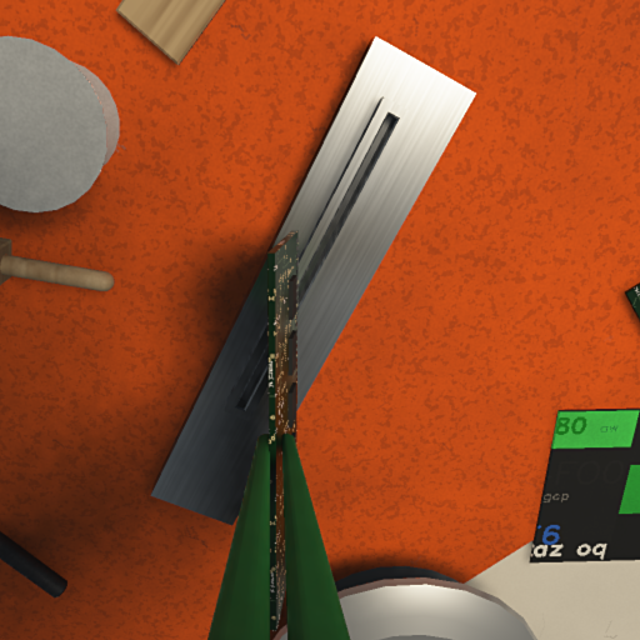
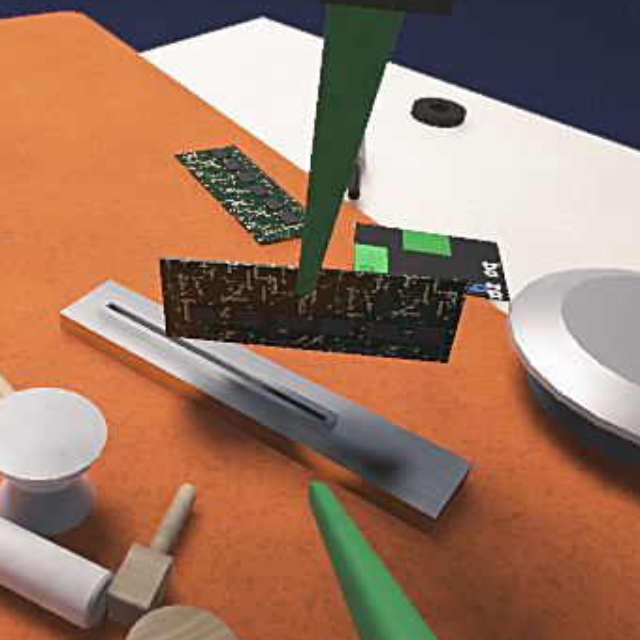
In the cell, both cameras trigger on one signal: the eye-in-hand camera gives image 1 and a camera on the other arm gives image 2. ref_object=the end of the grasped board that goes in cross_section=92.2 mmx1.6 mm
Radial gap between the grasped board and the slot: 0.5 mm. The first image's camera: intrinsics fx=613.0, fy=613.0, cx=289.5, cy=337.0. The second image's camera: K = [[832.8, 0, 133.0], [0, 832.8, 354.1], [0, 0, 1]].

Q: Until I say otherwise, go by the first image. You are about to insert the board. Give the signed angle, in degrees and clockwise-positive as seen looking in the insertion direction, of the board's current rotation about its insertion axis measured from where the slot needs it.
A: -26°
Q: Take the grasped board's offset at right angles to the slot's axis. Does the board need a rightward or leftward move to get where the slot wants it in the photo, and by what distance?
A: Rightward, 8 mm
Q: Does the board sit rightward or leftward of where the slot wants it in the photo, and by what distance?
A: Leftward, 8 mm
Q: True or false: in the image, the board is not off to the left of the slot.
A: False
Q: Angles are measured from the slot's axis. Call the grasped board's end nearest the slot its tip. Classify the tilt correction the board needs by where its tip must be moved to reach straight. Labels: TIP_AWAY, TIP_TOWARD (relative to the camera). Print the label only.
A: TIP_TOWARD
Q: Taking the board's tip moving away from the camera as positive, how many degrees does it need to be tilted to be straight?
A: -7°
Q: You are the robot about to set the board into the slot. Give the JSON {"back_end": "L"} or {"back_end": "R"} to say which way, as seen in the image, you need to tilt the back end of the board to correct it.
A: {"back_end": "R"}
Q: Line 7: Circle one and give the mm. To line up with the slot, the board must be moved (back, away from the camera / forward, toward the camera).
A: Forward, toward the camera, 30 mm
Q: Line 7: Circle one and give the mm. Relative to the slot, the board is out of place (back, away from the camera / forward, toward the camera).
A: Back, away from the camera, 30 mm
